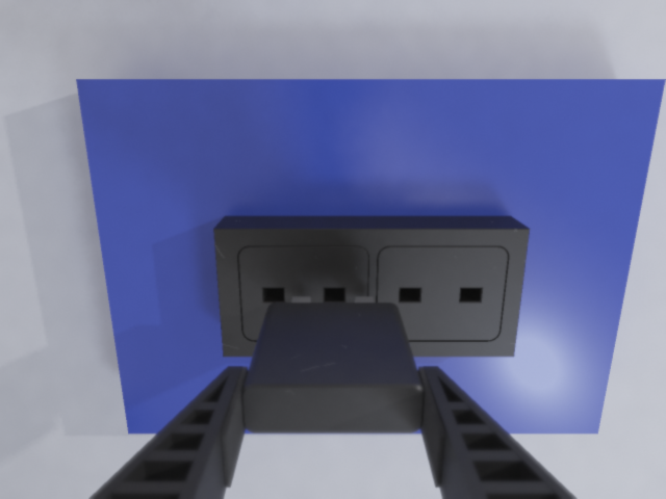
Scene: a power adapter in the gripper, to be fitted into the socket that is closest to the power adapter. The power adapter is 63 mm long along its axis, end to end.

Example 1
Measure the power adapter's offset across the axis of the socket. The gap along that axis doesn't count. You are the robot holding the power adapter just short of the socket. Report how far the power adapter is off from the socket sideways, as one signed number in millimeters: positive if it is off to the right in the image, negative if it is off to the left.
+10 mm

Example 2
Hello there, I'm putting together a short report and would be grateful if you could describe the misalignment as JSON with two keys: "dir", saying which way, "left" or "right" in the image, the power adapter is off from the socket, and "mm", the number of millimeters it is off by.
{"dir": "right", "mm": 10}
